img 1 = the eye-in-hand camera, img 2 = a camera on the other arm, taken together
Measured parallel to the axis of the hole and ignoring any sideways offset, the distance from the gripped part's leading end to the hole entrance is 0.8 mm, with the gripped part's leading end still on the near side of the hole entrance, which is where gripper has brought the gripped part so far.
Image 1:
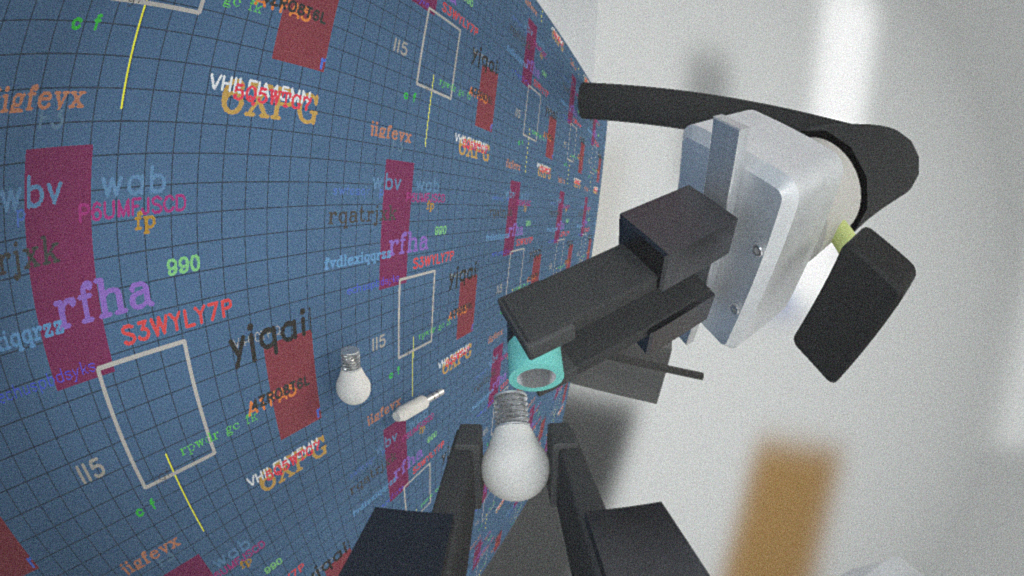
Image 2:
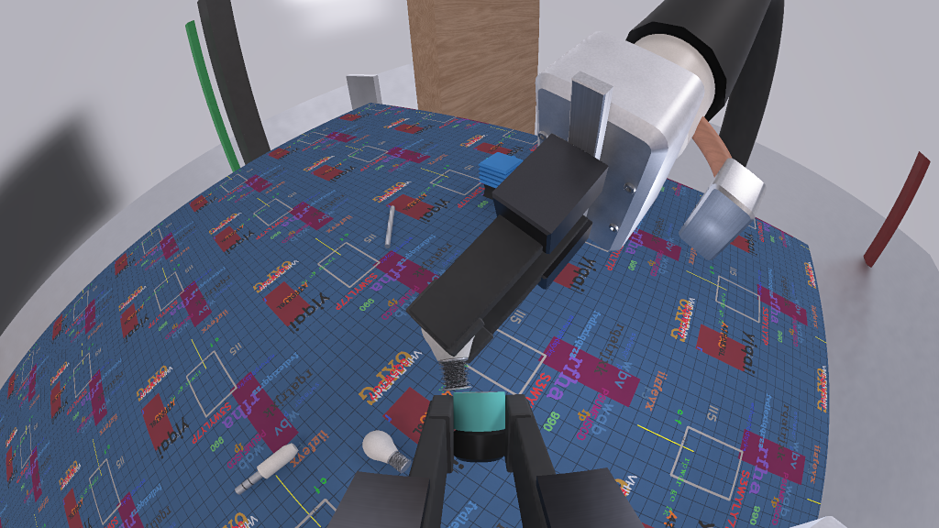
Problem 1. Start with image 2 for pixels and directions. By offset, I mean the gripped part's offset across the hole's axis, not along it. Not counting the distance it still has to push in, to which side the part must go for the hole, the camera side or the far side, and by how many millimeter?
To the camera side, 10.3 mm.
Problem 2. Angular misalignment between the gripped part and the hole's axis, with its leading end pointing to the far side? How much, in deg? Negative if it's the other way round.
1
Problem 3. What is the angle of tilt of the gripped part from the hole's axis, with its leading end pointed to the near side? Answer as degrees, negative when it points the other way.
-1
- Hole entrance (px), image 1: (536, 378)
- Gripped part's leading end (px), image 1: (510, 395)
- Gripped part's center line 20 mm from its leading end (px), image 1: (514, 451)
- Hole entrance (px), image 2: (479, 392)
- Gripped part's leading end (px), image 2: (456, 389)
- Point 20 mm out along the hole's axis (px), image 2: (478, 337)
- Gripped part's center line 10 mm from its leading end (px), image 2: (453, 364)
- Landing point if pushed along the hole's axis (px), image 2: (456, 391)
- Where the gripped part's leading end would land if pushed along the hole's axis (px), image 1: (510, 393)
